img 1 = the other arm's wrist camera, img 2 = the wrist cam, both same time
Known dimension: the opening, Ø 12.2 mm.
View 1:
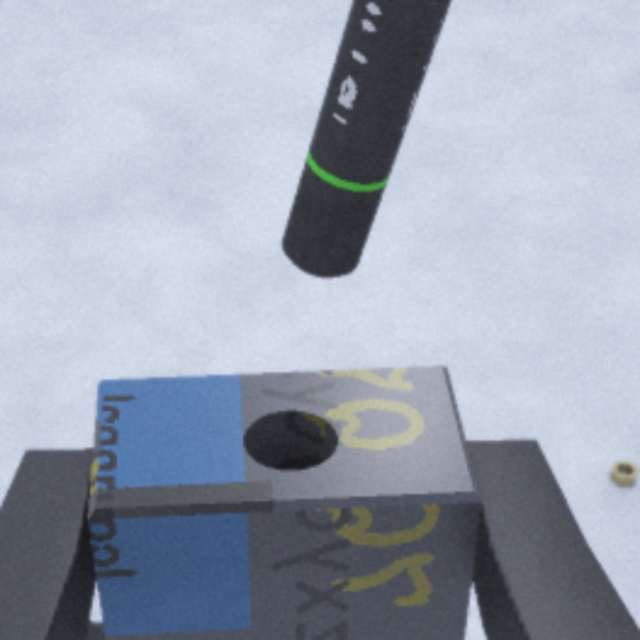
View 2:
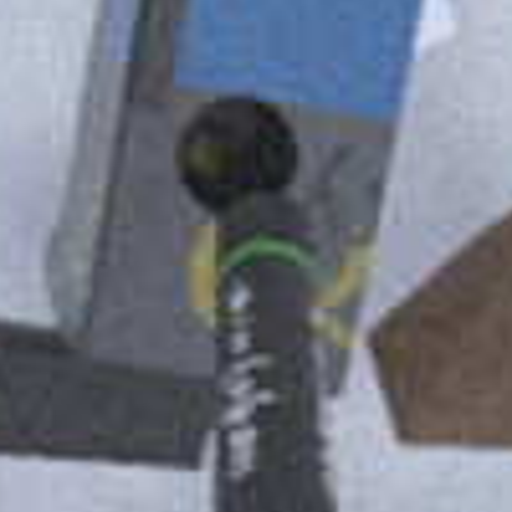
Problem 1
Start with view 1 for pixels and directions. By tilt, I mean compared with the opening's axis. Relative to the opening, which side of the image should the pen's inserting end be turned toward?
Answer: Right
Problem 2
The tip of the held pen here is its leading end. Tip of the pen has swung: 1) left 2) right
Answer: 1
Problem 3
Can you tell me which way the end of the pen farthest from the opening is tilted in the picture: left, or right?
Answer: Right
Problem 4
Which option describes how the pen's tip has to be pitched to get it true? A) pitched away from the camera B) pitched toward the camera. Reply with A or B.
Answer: B
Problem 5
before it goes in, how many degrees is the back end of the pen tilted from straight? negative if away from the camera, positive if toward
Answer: +4.8°
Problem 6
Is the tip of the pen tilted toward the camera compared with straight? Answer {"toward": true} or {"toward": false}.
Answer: {"toward": false}
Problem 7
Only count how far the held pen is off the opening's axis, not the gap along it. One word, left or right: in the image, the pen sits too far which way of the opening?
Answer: right
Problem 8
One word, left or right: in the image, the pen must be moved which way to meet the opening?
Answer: left
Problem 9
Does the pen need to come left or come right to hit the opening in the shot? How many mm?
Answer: Left, 3.3 mm
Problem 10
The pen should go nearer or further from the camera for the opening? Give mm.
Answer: Further, 1.0 mm.
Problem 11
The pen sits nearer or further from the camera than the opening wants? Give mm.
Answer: Nearer, 1.0 mm.
